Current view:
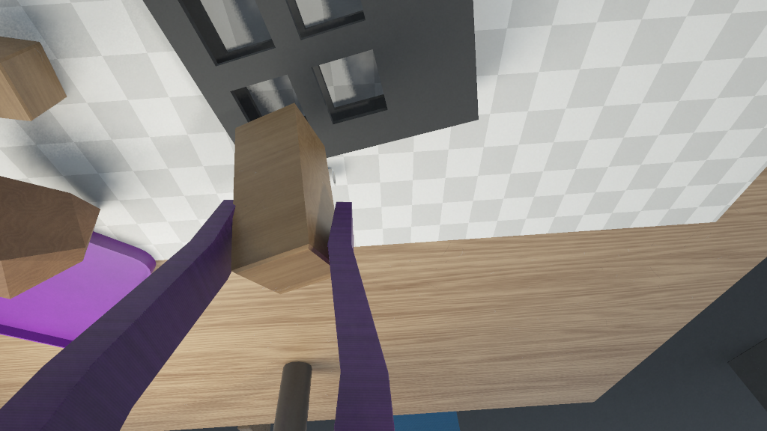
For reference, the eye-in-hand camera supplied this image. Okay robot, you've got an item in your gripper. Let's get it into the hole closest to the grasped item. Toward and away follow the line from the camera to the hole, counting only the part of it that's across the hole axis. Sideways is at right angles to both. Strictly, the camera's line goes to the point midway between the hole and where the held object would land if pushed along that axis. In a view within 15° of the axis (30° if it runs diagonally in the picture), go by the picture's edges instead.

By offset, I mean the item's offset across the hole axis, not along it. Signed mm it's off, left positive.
-9.0 mm
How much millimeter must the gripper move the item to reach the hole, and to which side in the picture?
9.0 mm to the left
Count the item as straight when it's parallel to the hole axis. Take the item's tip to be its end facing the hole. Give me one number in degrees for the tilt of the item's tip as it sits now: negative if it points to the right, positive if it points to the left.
+15°
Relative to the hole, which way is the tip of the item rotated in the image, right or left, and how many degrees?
Left, 15 degrees
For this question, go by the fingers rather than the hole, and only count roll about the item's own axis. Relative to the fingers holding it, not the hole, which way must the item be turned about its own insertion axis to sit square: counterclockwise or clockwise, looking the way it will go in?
Clockwise
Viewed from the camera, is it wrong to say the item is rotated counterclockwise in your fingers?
No
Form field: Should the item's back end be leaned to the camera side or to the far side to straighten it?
The back end should be leaned 9° to the camera side.
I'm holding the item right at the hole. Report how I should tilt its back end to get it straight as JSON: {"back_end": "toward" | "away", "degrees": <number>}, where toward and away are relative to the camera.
{"back_end": "toward", "degrees": 9}
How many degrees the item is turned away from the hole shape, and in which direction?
6° counterclockwise
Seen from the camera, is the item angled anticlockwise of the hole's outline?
Yes
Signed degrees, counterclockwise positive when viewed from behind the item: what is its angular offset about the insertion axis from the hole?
+6
